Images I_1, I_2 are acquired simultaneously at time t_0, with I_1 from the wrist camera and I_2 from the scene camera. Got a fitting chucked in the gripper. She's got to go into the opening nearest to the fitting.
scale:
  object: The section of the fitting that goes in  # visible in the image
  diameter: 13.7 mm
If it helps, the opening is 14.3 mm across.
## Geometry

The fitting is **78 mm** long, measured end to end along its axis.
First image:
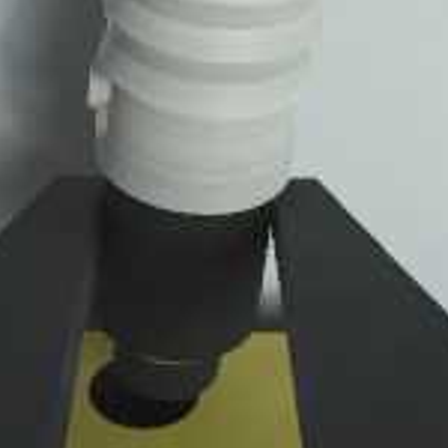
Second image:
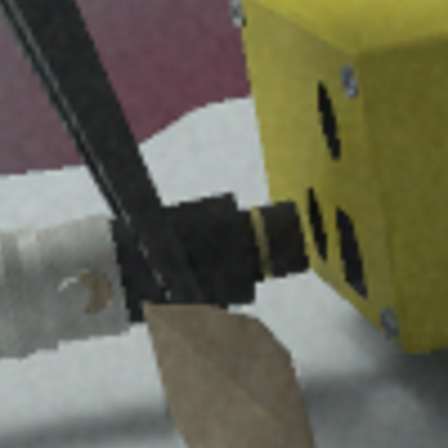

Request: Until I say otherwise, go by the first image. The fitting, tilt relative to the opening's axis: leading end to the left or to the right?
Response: Left
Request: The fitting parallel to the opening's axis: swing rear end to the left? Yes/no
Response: Yes
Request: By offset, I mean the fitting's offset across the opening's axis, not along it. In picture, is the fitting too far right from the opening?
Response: Yes
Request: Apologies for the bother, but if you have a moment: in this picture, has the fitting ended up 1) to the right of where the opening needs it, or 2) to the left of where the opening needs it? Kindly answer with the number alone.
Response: 1
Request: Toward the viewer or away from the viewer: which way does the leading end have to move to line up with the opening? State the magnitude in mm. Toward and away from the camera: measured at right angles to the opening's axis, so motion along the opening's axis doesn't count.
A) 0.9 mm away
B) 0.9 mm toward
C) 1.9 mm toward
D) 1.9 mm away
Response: C
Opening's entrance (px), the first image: (144, 390)
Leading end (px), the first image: (165, 366)
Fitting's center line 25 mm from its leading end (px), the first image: (185, 217)
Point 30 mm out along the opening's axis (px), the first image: (141, 212)
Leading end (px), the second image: (301, 235)
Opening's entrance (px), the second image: (316, 224)
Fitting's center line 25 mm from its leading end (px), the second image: (167, 262)
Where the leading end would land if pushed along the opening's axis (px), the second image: (315, 232)
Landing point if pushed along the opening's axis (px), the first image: (165, 380)
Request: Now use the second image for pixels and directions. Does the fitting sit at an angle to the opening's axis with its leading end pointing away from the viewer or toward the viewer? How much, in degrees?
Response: Toward, 6°
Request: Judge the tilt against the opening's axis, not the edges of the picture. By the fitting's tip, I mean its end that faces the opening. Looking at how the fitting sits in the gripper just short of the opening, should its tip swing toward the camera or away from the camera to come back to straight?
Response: Its tip should swing 6° away from the camera.
